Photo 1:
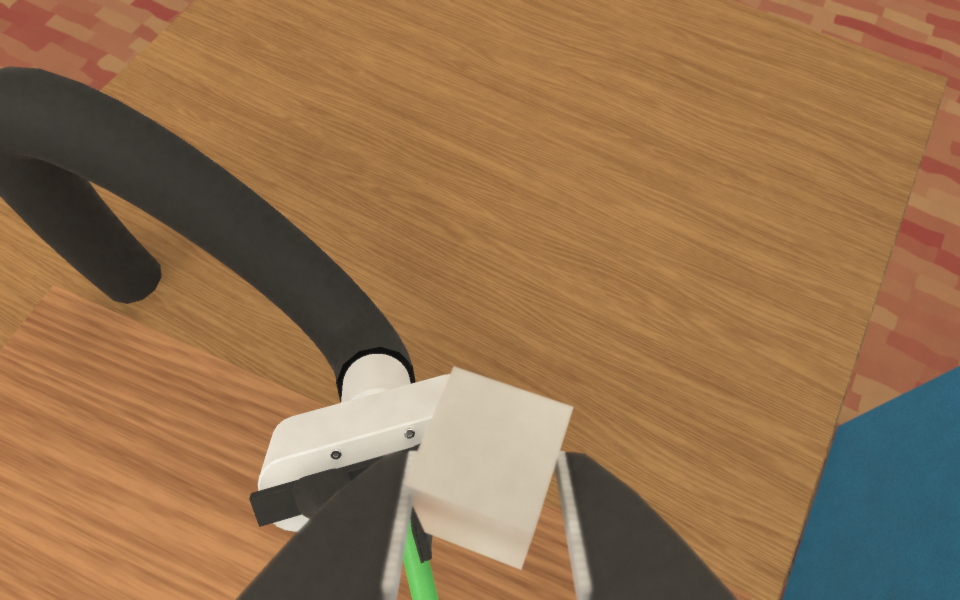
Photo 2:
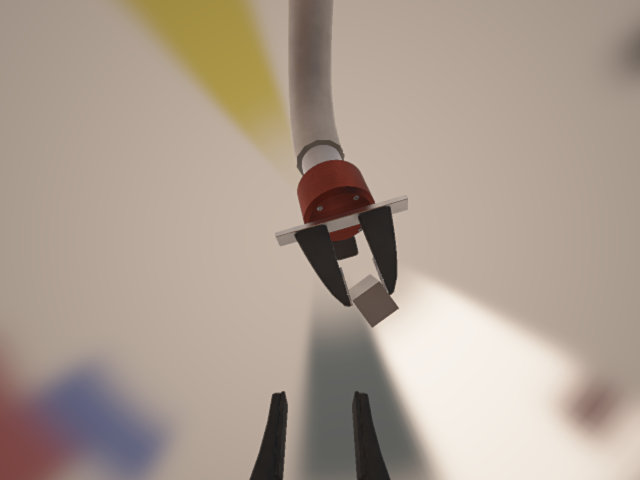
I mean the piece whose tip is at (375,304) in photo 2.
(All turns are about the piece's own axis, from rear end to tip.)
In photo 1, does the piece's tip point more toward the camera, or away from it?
Away

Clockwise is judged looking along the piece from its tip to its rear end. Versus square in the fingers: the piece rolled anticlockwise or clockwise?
Anticlockwise
